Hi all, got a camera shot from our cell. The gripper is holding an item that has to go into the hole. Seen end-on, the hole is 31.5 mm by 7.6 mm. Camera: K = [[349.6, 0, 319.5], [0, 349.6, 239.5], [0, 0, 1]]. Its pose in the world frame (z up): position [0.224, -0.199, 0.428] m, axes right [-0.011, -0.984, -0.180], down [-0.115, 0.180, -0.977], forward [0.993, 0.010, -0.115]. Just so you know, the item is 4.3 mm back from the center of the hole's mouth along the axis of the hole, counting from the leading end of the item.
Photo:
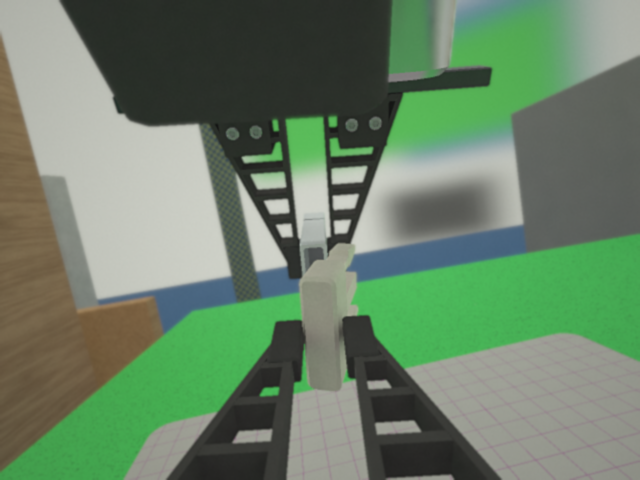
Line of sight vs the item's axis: 24.9°
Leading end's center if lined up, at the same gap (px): [316, 289]

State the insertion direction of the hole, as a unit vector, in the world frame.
[0.96, -0.06, 0.27]
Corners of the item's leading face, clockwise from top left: [336, 243], [355, 243], [357, 312], [340, 311]

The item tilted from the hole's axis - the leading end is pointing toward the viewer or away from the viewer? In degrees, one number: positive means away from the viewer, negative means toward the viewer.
7.1

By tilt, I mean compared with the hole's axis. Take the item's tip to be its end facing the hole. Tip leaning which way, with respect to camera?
Away from the camera.
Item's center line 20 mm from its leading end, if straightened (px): [352, 308]
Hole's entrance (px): [316, 283]

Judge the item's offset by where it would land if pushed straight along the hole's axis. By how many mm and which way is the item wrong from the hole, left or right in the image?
12 mm right

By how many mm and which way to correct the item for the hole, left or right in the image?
12 mm left
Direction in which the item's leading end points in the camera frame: [0.25, -0.28, 0.93]
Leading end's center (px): [347, 278]
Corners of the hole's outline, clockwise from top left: [303, 248], [323, 246], [328, 316], [310, 317]

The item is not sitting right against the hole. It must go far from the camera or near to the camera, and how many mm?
Far from the camera, by 4 mm.

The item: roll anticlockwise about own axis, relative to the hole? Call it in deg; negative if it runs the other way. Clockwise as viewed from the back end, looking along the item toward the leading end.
0.5

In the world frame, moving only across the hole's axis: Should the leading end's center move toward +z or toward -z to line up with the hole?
-z

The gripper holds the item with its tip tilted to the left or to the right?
The tip is tilted to the right.

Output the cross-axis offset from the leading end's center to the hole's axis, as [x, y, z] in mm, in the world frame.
[1.3, 12.5, -2.2]
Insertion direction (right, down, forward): [-0.01, -0.39, 0.92]
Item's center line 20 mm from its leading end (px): [336, 302]

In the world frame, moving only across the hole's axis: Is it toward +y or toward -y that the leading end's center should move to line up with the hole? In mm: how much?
12 mm +y
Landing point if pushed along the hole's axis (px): [346, 273]
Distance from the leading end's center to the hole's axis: 13 mm
